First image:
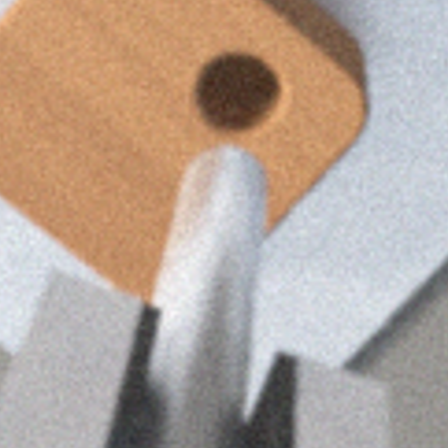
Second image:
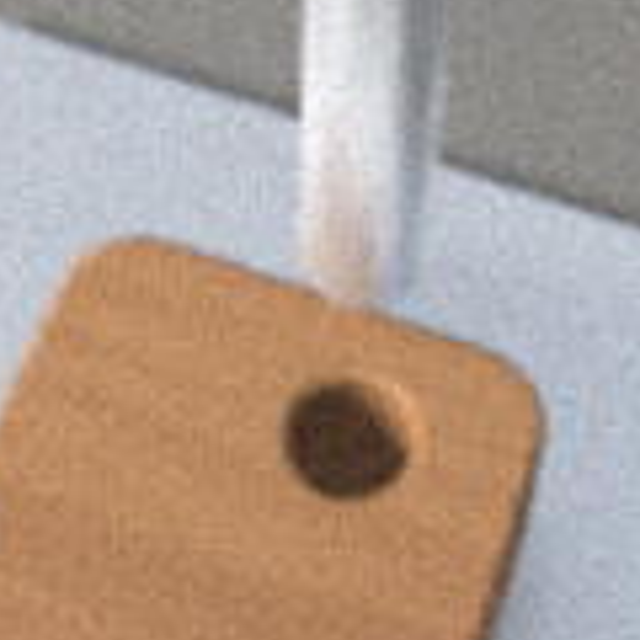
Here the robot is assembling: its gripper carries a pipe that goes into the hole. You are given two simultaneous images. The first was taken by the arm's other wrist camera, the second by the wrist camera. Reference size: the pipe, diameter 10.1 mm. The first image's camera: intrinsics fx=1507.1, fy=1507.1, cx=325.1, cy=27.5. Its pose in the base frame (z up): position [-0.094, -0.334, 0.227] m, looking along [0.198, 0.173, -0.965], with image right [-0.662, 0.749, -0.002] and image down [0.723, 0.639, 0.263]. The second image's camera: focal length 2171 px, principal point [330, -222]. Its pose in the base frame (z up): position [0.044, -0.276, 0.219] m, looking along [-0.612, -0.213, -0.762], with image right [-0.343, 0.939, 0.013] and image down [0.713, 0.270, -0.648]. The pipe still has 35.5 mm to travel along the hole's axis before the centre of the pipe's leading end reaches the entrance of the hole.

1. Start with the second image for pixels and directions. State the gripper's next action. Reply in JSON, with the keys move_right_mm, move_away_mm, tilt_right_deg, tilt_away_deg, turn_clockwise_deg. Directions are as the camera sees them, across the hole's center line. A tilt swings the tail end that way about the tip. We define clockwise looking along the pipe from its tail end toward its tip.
{"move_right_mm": -0.3, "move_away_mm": 0.0, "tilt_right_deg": 0, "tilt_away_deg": 0, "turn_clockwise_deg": 0}
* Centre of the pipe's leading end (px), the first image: [226, 186]
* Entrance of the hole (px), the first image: [240, 94]
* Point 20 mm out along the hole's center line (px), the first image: [232, 141]
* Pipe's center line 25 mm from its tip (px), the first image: [210, 276]
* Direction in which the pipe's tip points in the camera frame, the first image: [0.00, -0.27, 0.96]
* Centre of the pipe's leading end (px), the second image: [364, 252]
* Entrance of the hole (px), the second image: [352, 434]
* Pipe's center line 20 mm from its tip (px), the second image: [371, 124]
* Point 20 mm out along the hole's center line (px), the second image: [356, 338]
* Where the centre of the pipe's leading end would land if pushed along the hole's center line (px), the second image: [354, 434]
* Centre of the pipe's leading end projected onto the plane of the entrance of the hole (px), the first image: [242, 95]
